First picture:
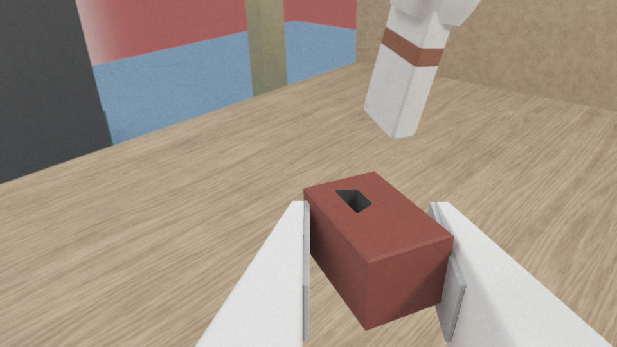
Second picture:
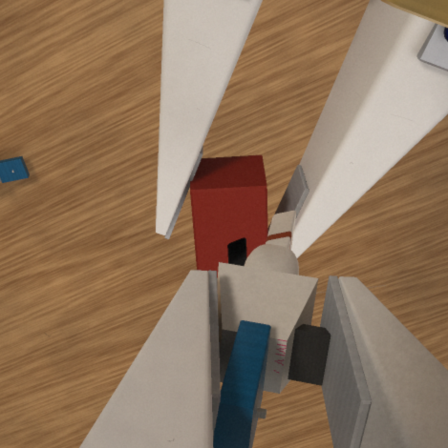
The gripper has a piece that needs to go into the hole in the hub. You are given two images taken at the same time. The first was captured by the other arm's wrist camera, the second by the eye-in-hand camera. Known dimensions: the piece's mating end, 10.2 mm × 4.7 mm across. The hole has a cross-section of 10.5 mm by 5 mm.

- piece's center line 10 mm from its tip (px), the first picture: (411, 54)
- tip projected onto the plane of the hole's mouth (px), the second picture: (271, 165)
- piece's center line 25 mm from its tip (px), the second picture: (267, 293)
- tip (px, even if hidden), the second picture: (282, 229)
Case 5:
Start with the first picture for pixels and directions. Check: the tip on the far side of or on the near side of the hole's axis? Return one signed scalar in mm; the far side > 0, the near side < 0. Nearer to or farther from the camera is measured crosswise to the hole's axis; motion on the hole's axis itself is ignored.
-27
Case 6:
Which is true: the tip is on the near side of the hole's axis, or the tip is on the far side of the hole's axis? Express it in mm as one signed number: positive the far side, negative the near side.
-27
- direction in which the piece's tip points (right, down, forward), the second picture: [0.23, -0.43, 0.87]
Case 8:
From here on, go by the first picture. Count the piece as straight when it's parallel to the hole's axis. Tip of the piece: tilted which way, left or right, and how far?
13° to the left
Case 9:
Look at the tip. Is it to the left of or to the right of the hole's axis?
right
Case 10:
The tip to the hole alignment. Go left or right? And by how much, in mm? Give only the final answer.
6 mm left
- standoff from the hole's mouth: 29 mm
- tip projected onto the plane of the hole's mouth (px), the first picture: (381, 283)
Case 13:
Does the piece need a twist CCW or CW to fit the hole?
It needs a 7° twist CCW.
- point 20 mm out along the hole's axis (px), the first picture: (356, 114)
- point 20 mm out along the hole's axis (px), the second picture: (241, 302)
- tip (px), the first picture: (390, 123)
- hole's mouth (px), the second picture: (237, 254)
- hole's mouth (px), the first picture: (354, 198)
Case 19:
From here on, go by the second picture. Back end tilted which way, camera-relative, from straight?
Toward the camera.
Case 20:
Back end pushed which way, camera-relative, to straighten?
Away from the camera.
